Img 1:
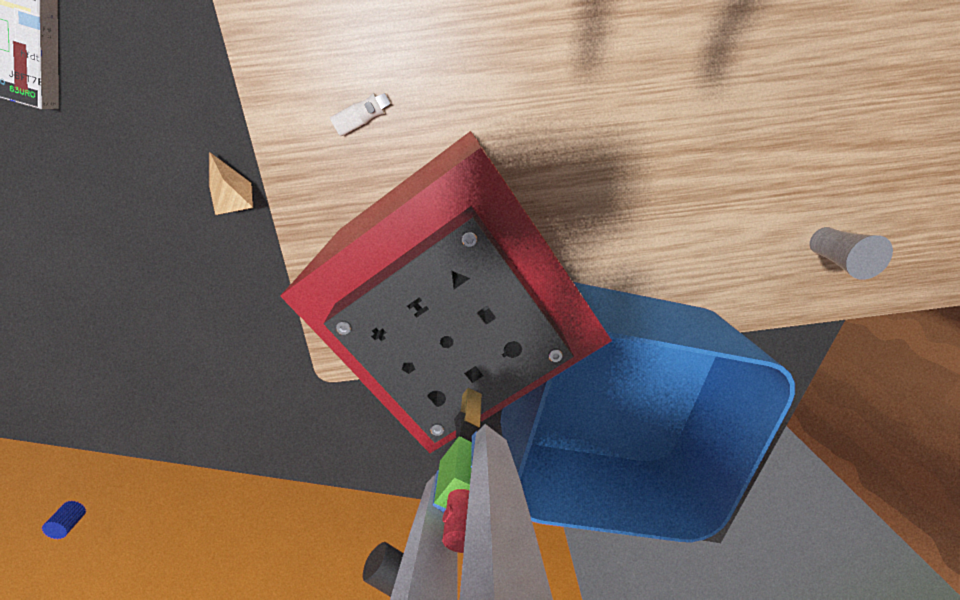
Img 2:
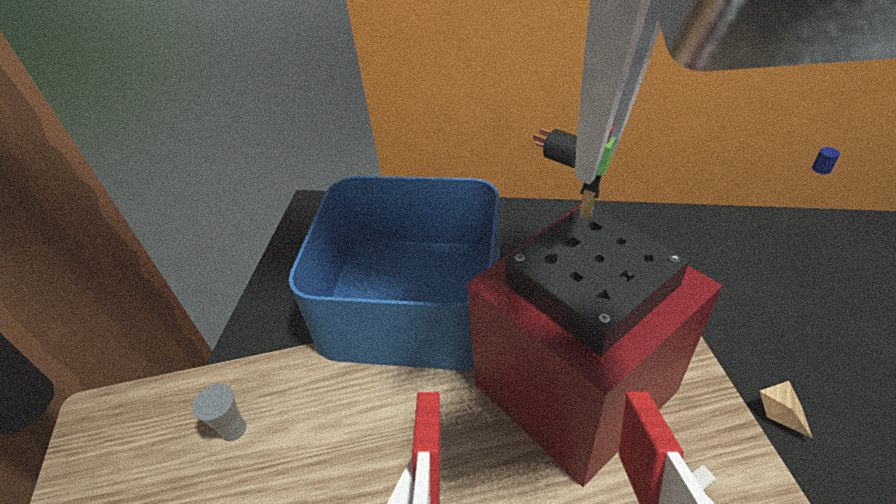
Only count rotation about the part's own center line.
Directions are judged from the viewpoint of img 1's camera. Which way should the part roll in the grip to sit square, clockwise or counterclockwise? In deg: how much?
clockwise, 10°
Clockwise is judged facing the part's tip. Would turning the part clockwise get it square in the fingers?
no
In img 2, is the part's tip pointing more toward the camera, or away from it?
away
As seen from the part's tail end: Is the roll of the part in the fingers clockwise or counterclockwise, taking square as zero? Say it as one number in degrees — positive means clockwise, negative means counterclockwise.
-10
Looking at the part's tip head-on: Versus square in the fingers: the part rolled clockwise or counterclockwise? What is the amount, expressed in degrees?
clockwise, 10°
